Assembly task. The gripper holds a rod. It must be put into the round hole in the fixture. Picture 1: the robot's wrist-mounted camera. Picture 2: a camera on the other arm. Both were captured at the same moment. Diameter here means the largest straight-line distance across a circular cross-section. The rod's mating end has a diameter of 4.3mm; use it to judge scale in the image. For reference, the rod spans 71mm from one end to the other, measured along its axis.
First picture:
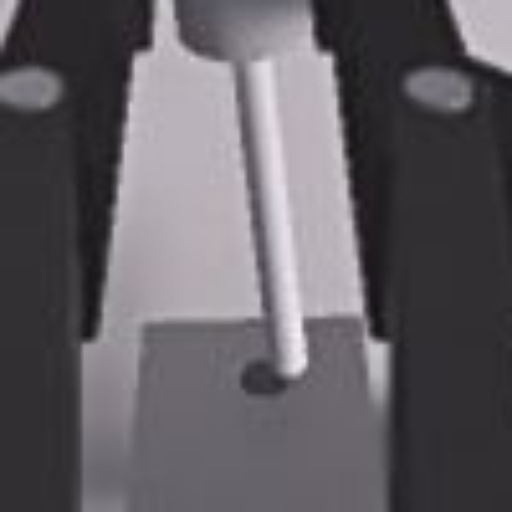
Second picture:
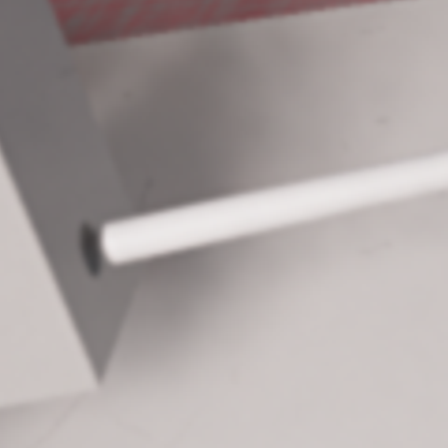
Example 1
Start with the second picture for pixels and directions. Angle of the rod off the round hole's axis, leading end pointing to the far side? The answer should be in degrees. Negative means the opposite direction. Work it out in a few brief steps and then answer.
If it were straight, the rod would be seen about 70° from end-on
It's seen about 74° from end-on
Its back end leans 74 - 70 = 4° to the far side, so its leading end points to the near side
=> -4
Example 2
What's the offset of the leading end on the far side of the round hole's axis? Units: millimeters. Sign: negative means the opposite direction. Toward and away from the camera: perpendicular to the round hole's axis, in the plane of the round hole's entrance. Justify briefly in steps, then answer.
The second picture: leading end at (111, 243), round hole at (92, 249)
The first picture: leading end at (287, 362), round hole at (264, 377)
Let g be the gap along the axis, d the offset away from the second picture's camera, and s the offset downward in the second picture
s ≈ -0.2 mm
In the second picture it looks 2.0 mm out along the axis: 0.94 g + 0.34 d = 2.0
In the first picture it looks 2.7 mm across the axis (right is positive): -0.87 d + 0.49 s = 2.7
Solving: g = 3.3 mm, d = -3.2 mm
=> -3.2
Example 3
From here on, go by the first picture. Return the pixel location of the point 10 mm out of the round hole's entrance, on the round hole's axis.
(261, 303)
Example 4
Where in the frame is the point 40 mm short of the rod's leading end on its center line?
(249, 49)
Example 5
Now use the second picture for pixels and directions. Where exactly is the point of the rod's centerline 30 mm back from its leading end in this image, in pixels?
(384, 183)
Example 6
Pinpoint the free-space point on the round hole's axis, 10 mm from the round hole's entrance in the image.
(181, 232)
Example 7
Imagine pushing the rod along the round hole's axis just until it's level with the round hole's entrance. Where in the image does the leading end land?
(80, 249)
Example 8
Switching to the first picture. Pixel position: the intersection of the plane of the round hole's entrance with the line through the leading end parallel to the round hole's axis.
(288, 387)
